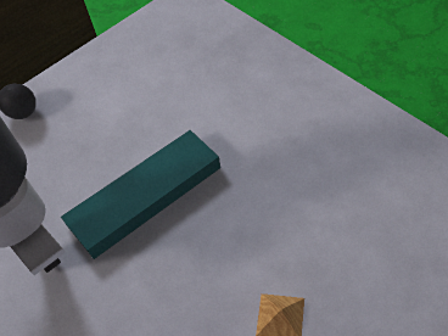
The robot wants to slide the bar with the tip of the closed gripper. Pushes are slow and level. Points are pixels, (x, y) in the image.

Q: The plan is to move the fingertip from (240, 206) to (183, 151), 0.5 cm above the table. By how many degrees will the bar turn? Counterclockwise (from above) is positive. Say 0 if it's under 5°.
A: 30
